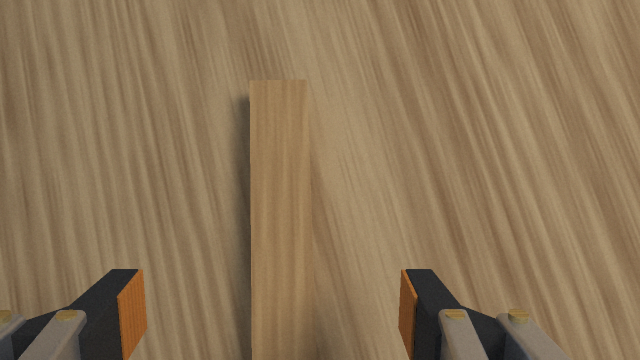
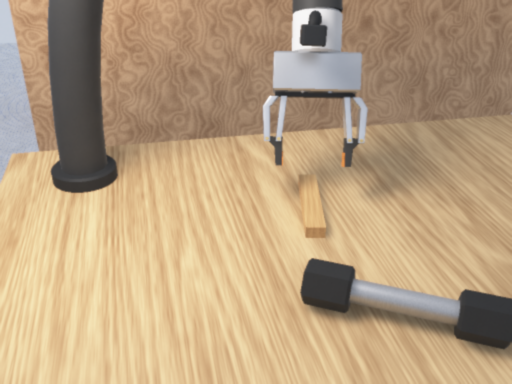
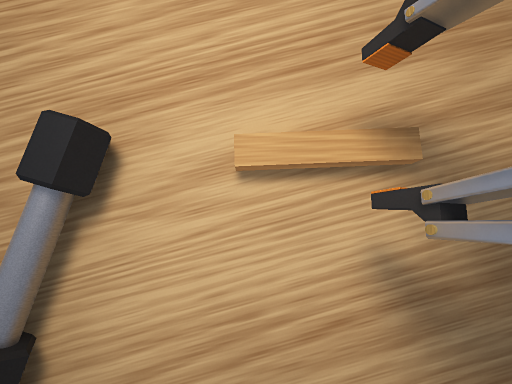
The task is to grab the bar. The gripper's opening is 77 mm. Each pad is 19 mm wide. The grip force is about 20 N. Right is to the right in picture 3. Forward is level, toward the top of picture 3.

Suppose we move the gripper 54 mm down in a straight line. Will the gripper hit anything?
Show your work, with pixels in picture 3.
Path of the gripper's tip: [378, 127] to [348, 153]
Height above the table: 52 mm to -2 mm
After 49 mm, a finger hits the table at [357, 103].
Answer: Yes
